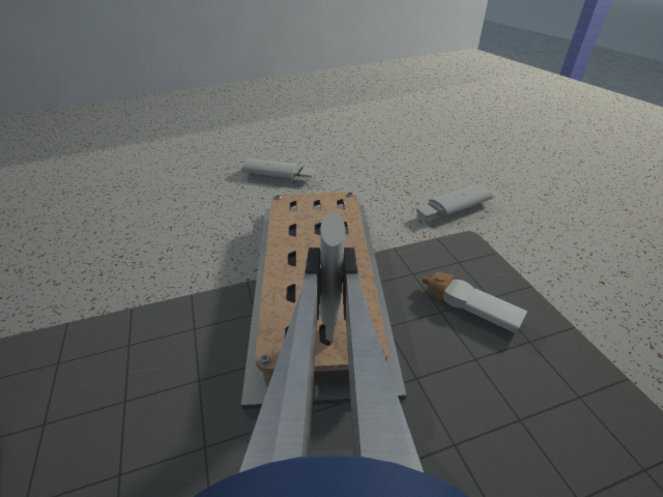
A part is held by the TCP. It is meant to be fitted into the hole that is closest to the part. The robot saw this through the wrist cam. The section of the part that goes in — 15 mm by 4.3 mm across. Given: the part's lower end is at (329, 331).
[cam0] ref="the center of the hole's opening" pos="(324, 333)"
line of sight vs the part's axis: 37°
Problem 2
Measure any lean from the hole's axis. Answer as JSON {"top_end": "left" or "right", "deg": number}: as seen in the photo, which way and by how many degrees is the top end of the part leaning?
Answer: {"top_end": "right", "deg": 2}
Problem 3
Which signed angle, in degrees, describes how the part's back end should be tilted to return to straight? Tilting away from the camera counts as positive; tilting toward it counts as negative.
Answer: +2°
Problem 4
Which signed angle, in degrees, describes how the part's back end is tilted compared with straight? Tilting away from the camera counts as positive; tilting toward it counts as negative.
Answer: -2°
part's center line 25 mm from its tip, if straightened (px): (329, 300)
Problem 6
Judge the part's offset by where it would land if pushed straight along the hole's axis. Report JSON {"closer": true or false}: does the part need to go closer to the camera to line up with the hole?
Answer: {"closer": true}
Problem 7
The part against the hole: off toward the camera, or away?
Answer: away
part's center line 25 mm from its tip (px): (330, 301)
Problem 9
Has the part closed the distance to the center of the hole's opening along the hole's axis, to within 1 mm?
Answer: yes
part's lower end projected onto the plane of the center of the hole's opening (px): (329, 331)
